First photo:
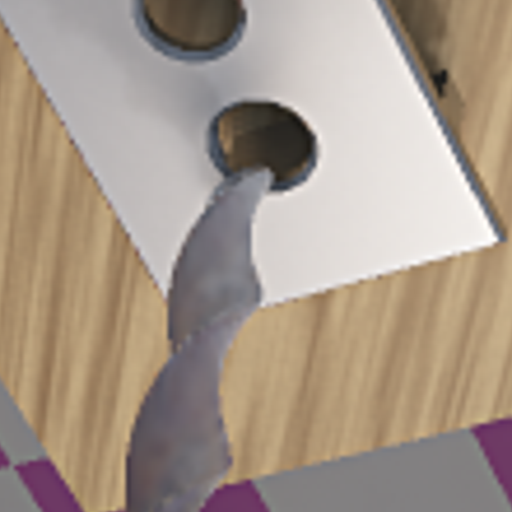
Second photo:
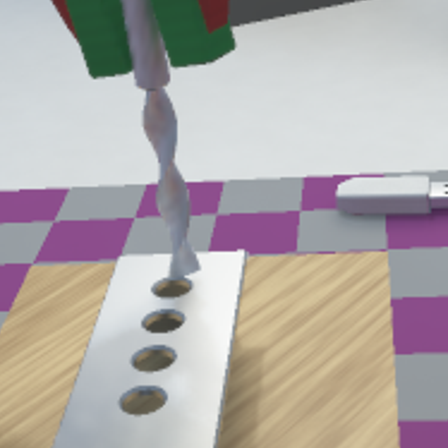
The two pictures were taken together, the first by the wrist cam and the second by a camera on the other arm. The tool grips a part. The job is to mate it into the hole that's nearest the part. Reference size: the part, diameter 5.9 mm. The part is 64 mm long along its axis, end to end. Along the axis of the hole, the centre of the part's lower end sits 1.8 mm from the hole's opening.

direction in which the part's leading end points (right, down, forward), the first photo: [0.19, -0.48, 0.85]
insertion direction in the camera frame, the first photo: [0.23, -0.48, 0.85]
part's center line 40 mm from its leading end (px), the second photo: (149, 59)
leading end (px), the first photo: (238, 192)
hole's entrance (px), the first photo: (262, 147)
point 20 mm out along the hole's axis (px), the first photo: (205, 339)
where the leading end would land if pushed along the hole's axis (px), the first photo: (243, 177)
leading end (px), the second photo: (184, 272)
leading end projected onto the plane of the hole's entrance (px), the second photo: (185, 281)
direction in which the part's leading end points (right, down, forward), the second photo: [0.13, 0.94, 0.33]
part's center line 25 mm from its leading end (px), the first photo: (180, 452)
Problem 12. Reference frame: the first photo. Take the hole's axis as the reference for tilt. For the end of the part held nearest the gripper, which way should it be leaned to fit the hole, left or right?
left
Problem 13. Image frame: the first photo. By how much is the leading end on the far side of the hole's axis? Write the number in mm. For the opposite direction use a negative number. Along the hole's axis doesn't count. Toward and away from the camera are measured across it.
2.8
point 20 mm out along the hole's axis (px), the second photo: (158, 184)
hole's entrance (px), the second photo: (172, 287)
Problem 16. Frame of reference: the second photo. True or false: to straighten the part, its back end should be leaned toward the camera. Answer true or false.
true
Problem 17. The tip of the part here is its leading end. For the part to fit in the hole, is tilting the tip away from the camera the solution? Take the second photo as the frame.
Yes
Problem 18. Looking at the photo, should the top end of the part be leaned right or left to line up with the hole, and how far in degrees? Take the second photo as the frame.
Right, 2°
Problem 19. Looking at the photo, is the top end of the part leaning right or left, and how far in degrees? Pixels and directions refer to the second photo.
Left, 2°
